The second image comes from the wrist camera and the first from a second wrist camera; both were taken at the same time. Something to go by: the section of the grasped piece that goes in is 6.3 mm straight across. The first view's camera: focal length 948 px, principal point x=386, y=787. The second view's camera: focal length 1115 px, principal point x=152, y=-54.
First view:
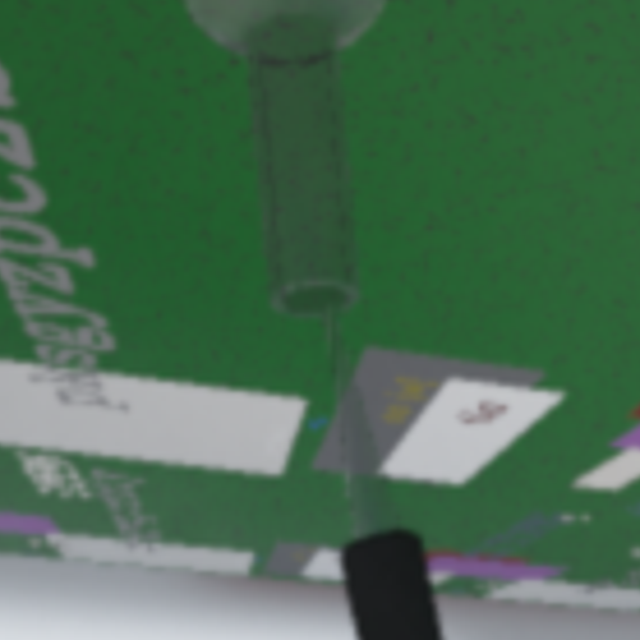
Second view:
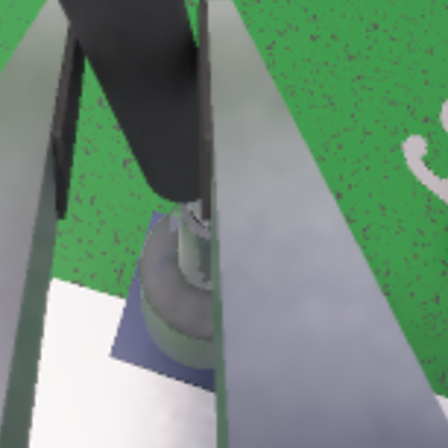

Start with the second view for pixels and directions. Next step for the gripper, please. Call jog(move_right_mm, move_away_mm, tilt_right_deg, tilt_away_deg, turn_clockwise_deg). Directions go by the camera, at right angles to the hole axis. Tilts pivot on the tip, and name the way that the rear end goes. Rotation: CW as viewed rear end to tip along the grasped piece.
jog(1.4, 4.0, 7, 3, 0)
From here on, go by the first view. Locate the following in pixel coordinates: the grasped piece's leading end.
x=328, y=306
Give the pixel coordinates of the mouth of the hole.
x=315, y=299
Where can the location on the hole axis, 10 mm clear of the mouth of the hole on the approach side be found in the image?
x=322, y=378
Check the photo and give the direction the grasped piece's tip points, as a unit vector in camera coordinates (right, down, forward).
[-0.21, -0.98, -0.05]
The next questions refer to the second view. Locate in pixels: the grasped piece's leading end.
x=205, y=222
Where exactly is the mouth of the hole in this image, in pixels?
x=216, y=204
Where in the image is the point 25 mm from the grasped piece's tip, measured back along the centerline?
x=188, y=175
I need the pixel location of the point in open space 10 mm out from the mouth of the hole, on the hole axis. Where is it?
x=219, y=183
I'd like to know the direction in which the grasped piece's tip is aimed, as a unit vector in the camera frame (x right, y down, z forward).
[0.14, 0.48, 0.87]
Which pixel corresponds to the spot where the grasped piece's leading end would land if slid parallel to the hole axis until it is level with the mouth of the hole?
x=205, y=227
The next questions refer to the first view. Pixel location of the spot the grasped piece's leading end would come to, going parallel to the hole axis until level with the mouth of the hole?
x=326, y=286
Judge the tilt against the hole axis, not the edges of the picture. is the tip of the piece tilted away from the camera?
yes
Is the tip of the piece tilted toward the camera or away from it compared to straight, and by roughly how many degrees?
Away from the camera, 3°
